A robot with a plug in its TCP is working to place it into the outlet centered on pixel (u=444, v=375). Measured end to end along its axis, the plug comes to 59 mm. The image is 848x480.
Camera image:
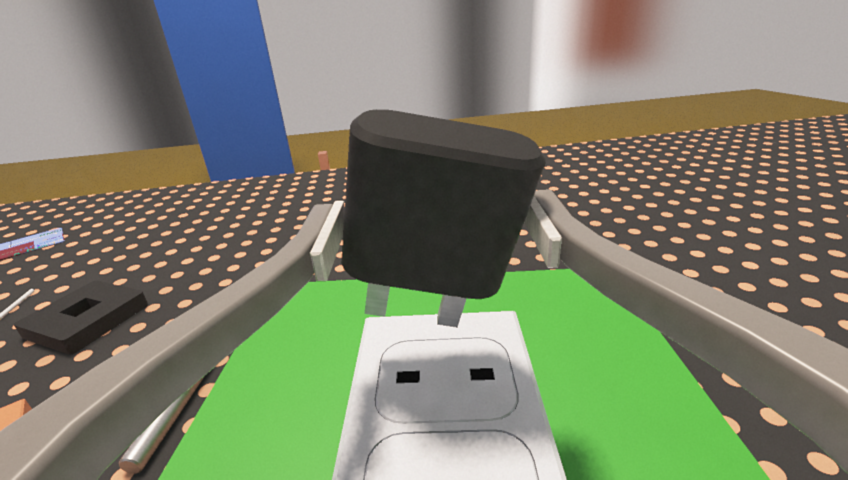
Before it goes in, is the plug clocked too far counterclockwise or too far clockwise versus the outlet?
clockwise
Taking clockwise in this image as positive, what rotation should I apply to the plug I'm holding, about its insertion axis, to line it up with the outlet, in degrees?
-2°
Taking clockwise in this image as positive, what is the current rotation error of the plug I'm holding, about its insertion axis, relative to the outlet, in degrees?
+2°
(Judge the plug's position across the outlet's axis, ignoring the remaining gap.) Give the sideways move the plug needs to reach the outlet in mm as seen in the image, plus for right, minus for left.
+8.6 mm
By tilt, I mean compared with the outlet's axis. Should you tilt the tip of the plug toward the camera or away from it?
toward
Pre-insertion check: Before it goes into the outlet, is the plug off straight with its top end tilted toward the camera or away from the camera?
Its top end is tilted 9° toward the camera.
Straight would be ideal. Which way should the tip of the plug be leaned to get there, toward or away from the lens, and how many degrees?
Toward the lens, 9°
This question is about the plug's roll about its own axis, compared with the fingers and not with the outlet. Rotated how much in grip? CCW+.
-3°
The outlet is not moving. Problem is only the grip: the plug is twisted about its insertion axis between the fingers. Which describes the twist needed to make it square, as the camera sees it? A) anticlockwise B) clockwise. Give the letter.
A
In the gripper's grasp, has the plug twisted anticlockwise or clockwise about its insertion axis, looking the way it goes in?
Clockwise
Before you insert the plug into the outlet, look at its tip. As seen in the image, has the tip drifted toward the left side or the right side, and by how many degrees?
The left side, 13 degrees
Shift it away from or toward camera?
Toward
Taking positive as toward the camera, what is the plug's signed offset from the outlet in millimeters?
-10.3 mm
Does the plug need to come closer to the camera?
Yes.
